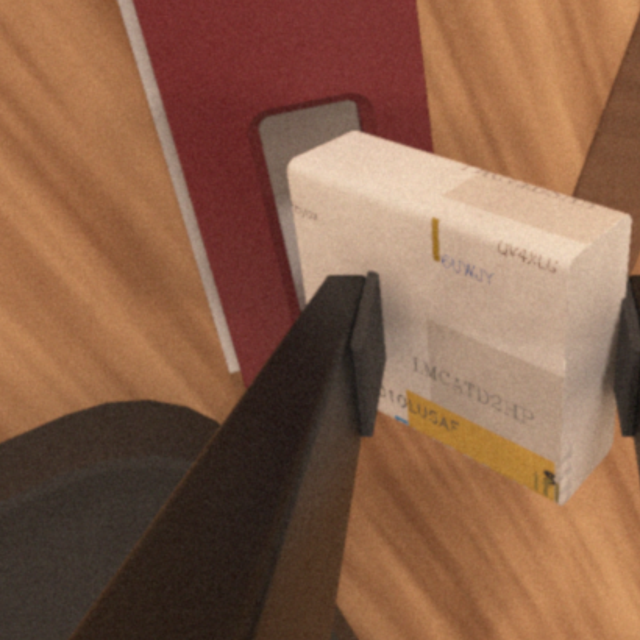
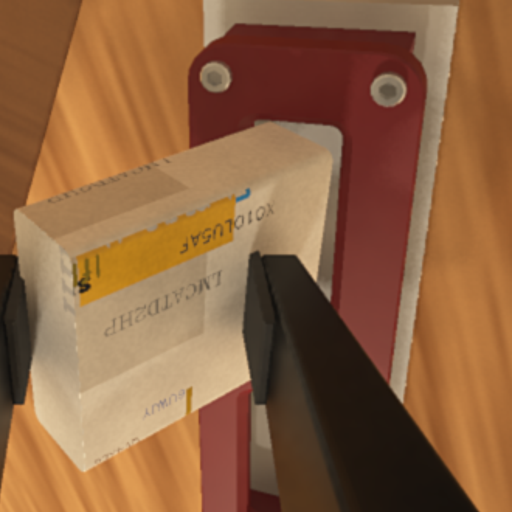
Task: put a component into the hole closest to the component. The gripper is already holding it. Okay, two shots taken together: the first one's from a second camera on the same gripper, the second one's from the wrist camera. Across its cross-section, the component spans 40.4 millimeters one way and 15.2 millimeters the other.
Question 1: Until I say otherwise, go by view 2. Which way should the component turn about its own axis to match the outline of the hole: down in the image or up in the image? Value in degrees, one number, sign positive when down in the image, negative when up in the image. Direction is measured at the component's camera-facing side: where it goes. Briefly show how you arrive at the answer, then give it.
Across its leading end, its midline runs from (276, 331) to (298, 134)
Matched to the hole, that would run from (281, 335) to (292, 131)
So it's rolled about 4° down in the image
Answer: -4
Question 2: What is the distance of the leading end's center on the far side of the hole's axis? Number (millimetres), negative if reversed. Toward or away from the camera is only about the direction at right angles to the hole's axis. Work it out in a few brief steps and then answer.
View 2: leading end at (286, 240), hole at (289, 232)
View 1: leading end at (338, 260), hole at (333, 228)
Let g be the gap along the axis, d the offset away from view 2's camera, and s the offset to the right in view 2
s ≈ 0.2 mm
In view 2 it looks 1.5 mm out along the axis: 0.54 g + 0.84 d = 1.5
In view 1 it looks 5.0 mm out along the axis: 0.51 g - 0.74 d - 0.44 s = 5.0
Solving: g = 6.5 mm, d = -2.4 mm
Answer: -2.4
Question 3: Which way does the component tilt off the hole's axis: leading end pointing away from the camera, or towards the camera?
Towards
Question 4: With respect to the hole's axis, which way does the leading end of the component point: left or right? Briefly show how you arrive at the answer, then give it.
Leading end at (286, 240)
30 mm back along its center line: (146, 304)
If it were straight, that would be at (240, 345)
The difference has a component of 104.8 px left
At about 6.75 px/mm, that's 104.8 / 6.75 = 15.5 mm
Its tail end leans asin(15.5 / 30) = 31° that way, so its leading end points right
Answer: Right
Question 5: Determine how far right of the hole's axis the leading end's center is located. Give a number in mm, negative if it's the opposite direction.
0.2
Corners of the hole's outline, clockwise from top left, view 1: (258, 123), (361, 102), (394, 315), (308, 339)
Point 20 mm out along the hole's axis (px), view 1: (362, 291)
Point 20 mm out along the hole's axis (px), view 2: (261, 293)
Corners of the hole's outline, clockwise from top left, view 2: (247, 123), (341, 131), (326, 330), (246, 316)
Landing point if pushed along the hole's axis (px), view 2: (294, 222)
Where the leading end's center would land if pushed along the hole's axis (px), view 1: (329, 241)
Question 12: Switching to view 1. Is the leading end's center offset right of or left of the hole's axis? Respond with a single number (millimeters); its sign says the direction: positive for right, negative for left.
-1.4
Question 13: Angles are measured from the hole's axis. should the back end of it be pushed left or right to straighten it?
left
